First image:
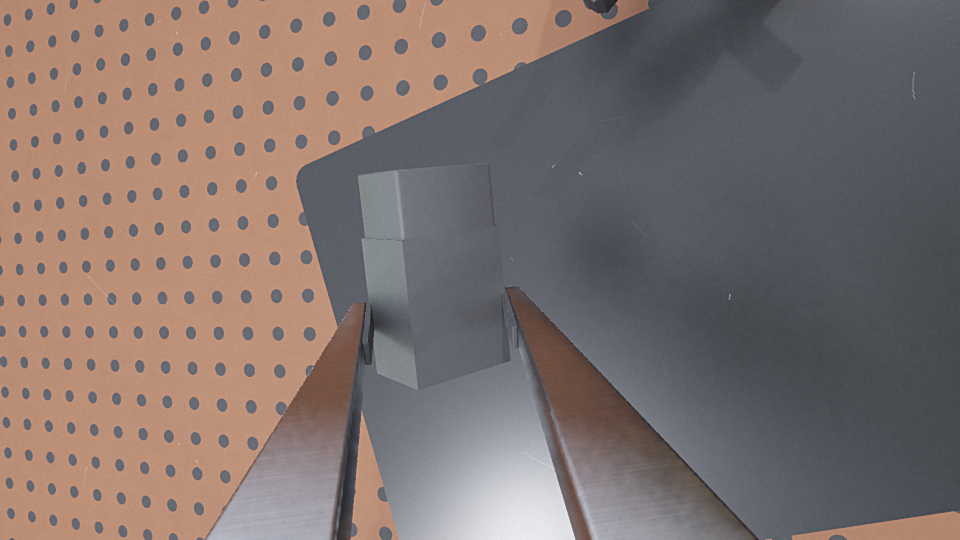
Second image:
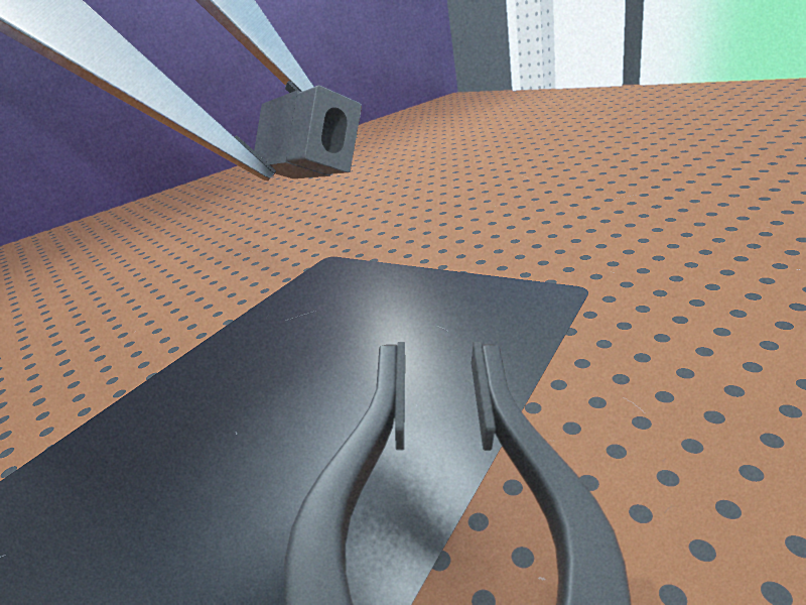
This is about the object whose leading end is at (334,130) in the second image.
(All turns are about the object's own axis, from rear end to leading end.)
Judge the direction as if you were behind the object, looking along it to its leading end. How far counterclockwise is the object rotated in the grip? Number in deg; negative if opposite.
-32

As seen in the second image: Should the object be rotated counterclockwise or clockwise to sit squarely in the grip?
Clockwise
